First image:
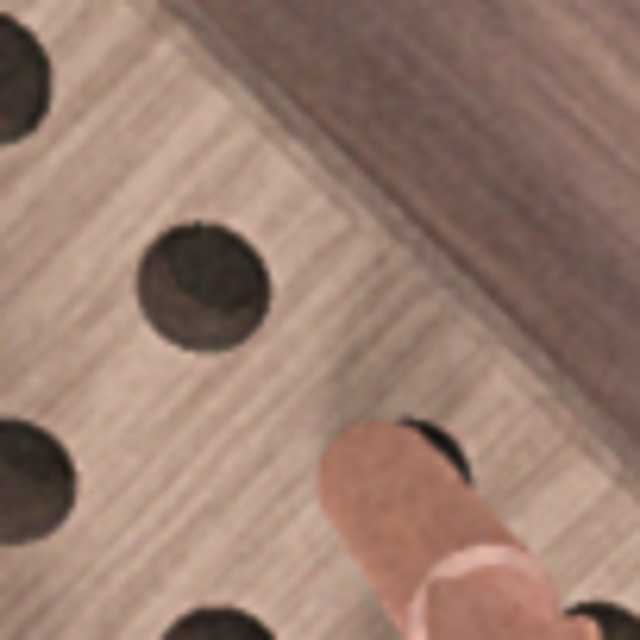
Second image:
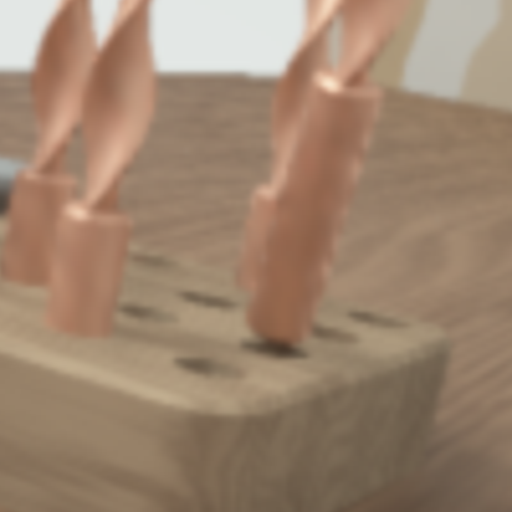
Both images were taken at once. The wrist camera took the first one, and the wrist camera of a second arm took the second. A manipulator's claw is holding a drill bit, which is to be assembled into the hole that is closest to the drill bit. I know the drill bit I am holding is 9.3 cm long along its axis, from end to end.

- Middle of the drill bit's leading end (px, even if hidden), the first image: [377, 479]
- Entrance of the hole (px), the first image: [408, 481]
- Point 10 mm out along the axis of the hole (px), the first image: [408, 509]
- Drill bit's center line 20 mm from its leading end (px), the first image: [425, 541]
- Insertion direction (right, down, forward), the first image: [-0.16, -0.30, 0.94]
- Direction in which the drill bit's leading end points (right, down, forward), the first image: [-0.35, -0.30, 0.89]
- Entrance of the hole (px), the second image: [274, 349]
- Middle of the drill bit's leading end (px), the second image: [275, 332]
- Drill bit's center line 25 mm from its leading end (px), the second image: [318, 185]
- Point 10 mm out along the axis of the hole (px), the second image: [287, 288]
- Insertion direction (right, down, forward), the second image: [-0.16, 0.93, 0.32]
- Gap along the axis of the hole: 2.2 mm
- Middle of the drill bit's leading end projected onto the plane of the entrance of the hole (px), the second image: [272, 345]
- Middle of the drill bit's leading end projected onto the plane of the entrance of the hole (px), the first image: [378, 473]

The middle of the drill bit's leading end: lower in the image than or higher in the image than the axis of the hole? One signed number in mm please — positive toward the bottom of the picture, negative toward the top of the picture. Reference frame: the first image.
-0.7

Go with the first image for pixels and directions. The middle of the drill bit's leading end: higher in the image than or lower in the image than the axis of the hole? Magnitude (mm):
0.7 mm higher

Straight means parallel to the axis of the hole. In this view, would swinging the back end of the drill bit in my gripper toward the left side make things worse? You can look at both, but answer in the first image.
No

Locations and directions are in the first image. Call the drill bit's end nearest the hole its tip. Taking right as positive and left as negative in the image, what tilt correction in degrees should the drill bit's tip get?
11°
